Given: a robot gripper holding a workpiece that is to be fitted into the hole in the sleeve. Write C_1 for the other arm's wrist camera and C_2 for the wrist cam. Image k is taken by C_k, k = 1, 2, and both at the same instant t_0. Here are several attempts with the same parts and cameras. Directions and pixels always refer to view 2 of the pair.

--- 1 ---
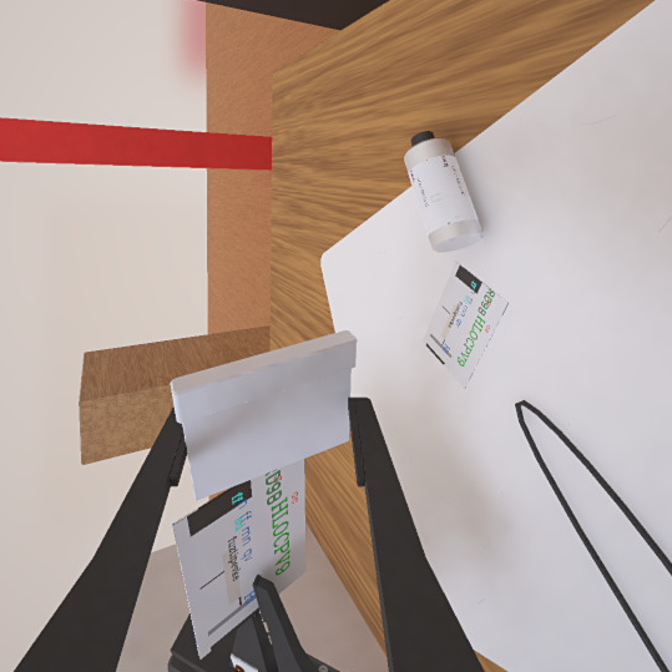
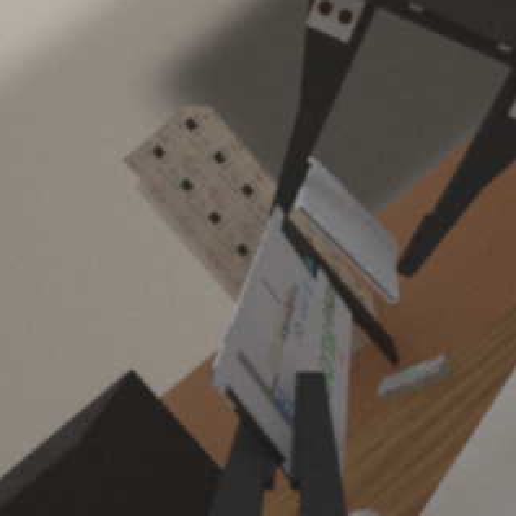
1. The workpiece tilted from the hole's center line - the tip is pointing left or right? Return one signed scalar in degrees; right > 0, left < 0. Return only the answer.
0

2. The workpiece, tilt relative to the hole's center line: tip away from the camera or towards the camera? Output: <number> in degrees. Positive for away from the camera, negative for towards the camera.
-1

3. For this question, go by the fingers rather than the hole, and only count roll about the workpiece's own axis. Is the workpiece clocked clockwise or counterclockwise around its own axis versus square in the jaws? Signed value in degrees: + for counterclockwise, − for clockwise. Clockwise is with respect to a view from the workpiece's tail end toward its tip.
+30

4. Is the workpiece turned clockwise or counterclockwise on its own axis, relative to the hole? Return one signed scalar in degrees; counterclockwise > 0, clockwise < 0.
-12

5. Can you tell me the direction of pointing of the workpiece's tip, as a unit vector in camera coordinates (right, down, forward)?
[0.08, -0.32, 0.94]

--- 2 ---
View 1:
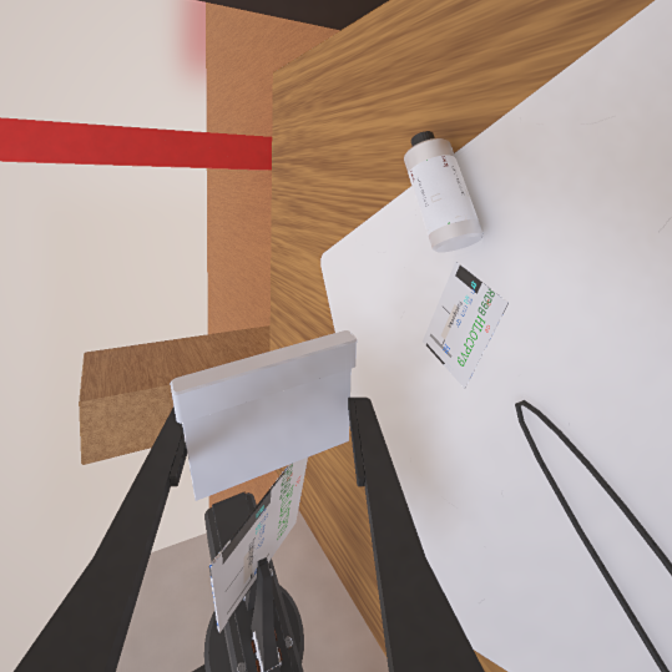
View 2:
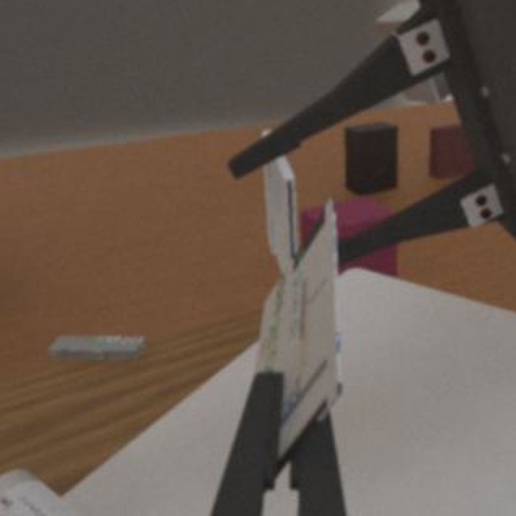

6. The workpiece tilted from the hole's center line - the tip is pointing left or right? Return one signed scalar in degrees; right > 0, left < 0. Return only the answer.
+14

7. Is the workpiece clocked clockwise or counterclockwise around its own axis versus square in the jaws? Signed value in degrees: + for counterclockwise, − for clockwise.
-30

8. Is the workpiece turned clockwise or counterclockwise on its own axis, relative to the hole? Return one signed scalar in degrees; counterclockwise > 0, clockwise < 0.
-30

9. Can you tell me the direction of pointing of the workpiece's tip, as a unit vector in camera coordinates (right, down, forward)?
[0.00, -0.39, 0.92]

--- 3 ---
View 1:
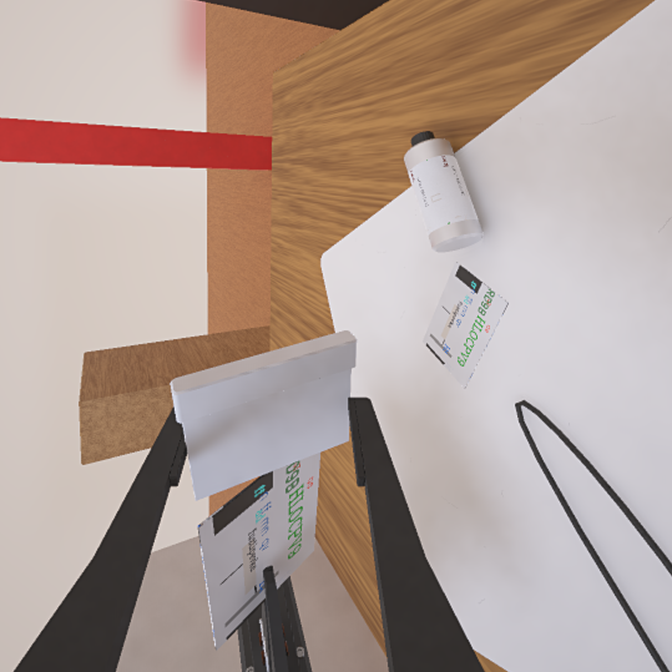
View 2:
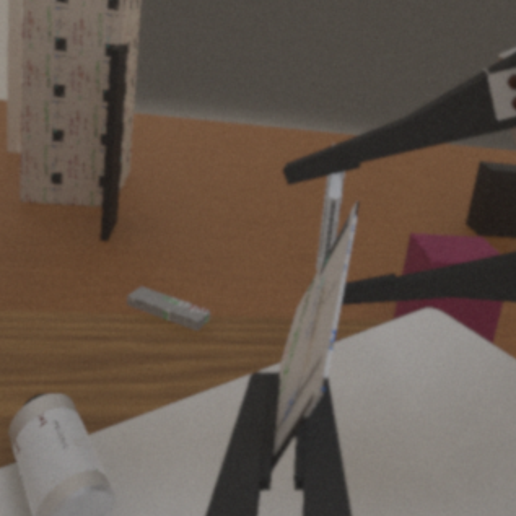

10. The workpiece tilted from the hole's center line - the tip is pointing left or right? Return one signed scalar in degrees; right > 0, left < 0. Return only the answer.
+5

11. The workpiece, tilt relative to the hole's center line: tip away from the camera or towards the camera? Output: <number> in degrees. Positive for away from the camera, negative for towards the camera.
+1

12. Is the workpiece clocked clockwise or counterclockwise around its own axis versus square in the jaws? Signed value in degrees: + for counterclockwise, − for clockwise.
-26

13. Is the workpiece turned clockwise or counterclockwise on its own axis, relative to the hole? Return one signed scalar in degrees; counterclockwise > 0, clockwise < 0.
-19

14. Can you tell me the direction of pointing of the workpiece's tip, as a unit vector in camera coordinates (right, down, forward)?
[0.15, -0.35, 0.93]

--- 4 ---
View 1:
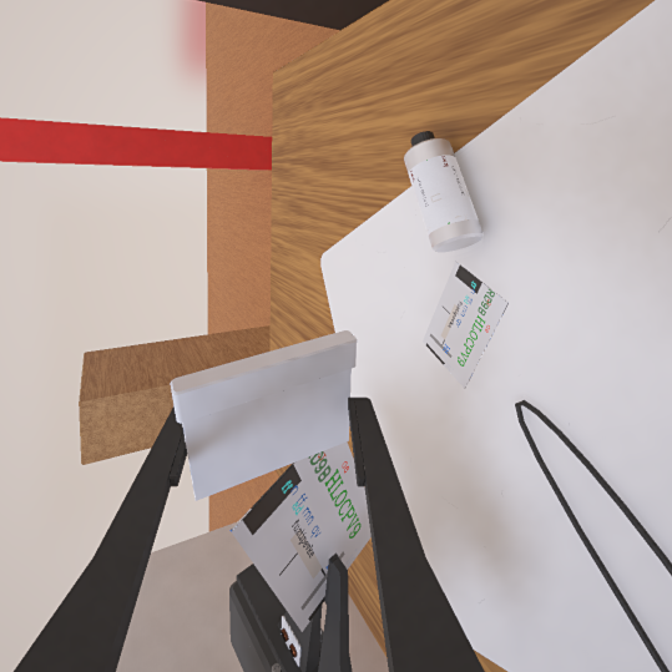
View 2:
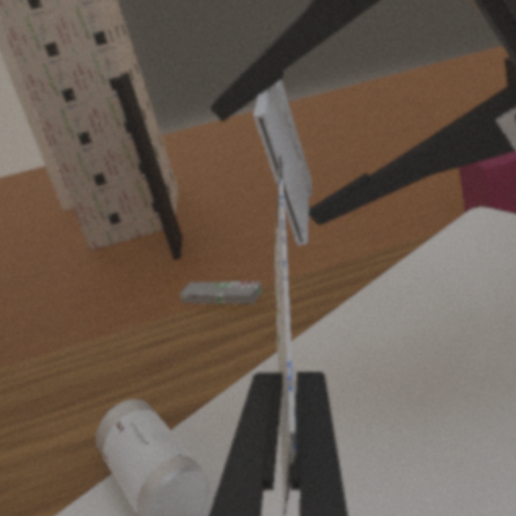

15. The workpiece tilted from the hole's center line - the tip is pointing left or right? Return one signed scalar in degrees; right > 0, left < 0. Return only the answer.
-6

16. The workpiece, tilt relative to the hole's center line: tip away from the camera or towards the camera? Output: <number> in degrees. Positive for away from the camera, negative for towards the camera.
-15

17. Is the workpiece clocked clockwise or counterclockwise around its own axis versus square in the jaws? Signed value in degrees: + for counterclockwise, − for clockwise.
-6

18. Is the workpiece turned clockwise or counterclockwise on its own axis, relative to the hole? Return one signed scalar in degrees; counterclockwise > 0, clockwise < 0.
-18

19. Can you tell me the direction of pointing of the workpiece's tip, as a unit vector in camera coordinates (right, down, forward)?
[-0.09, -0.67, 0.73]
